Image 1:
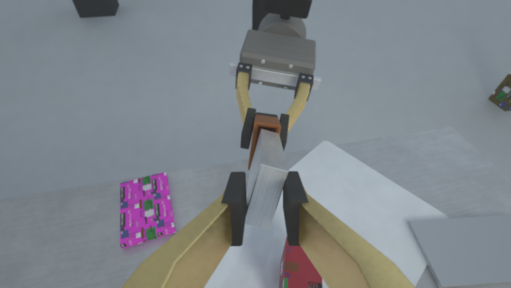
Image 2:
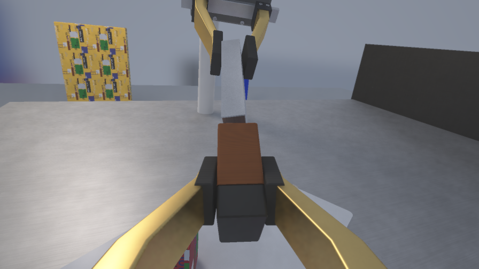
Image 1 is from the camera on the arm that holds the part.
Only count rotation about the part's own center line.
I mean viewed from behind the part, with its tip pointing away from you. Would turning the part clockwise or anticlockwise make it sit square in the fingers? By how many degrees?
Anticlockwise, 17 degrees
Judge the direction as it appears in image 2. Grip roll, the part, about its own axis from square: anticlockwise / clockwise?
Anticlockwise
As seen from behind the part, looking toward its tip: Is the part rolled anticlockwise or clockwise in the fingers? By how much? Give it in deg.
Clockwise, 17 degrees
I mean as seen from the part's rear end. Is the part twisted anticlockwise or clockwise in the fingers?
Clockwise
